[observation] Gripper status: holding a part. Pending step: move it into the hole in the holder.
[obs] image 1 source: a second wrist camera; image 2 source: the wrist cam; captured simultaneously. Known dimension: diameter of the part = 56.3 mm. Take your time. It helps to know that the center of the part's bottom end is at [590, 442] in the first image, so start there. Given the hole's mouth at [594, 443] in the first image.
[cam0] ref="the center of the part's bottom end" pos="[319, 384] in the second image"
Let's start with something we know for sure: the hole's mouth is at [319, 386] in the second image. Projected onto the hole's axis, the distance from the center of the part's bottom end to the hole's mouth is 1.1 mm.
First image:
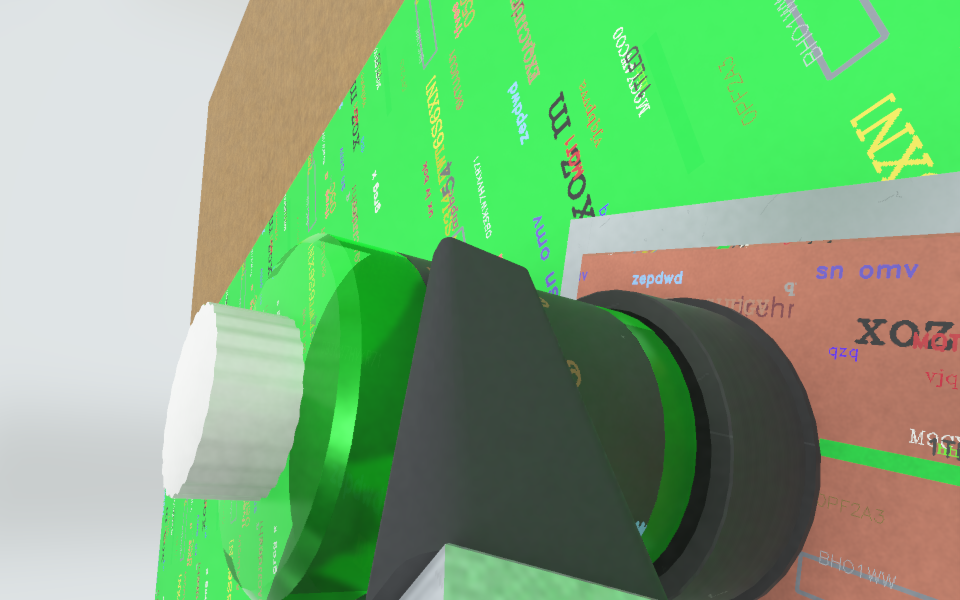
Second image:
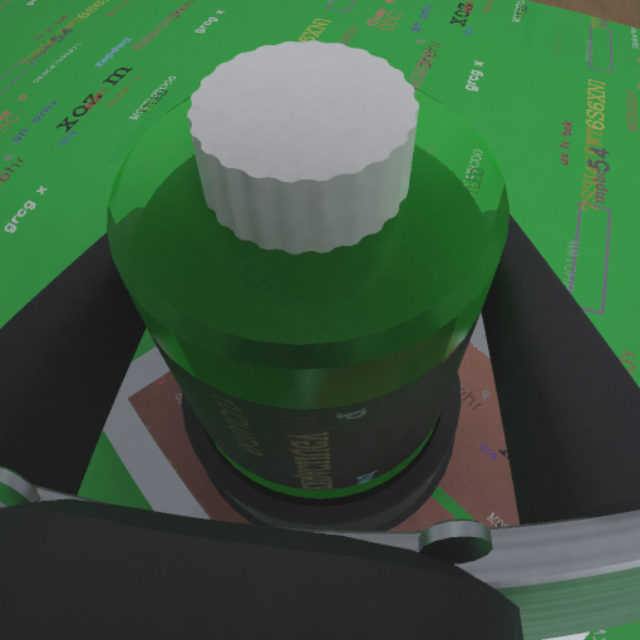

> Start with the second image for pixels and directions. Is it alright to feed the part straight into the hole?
Yes. It's lined up and straight, so guide it straight in.
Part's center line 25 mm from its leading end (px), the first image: [495, 431]
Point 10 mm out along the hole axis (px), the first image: [559, 441]
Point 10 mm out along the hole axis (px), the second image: [316, 369]
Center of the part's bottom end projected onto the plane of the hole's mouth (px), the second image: [319, 385]
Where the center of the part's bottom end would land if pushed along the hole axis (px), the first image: [594, 442]
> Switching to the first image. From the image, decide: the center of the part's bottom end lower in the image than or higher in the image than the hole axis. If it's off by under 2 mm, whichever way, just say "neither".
neither
